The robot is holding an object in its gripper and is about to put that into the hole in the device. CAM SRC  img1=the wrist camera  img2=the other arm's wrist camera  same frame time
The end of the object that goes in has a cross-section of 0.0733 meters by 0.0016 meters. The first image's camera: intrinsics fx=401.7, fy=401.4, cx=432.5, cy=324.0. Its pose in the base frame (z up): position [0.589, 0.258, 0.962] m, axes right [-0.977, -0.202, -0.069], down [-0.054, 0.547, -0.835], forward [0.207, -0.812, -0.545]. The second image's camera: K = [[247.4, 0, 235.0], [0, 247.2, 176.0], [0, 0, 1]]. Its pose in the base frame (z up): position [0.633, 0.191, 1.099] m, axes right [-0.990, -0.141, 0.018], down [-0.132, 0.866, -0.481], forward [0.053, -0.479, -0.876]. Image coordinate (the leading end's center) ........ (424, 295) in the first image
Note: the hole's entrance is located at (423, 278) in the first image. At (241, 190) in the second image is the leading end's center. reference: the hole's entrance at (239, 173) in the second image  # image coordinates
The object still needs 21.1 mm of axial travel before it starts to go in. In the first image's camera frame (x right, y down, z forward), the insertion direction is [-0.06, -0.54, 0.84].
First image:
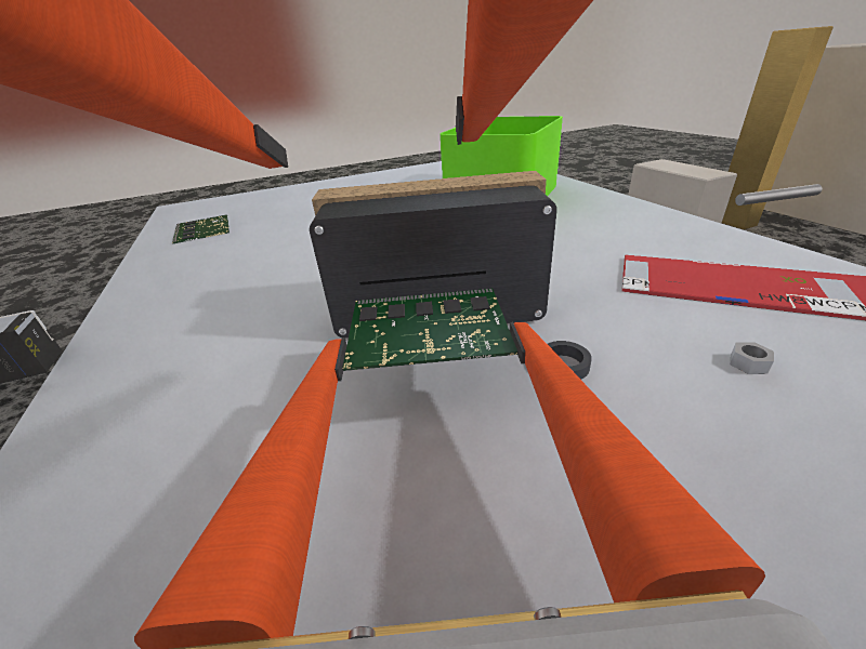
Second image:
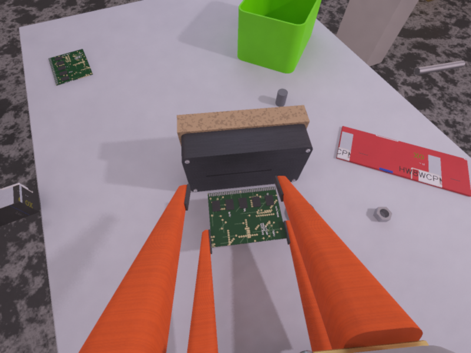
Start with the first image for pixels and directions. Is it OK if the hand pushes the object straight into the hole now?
Yes. It's lined up and straight, so guide it straight in.
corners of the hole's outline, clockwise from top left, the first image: (361, 282), (484, 271), (484, 274), (362, 285)
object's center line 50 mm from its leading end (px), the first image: (429, 351)
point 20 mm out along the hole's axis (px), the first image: (424, 294)
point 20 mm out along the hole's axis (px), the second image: (241, 189)
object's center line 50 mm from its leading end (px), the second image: (248, 235)
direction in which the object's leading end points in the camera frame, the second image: [-0.12, -0.87, 0.48]
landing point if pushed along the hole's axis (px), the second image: (239, 173)
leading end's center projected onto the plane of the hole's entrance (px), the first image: (422, 278)
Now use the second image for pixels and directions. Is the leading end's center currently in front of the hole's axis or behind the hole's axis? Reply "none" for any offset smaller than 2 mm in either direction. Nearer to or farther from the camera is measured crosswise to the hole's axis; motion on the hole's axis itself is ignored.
none
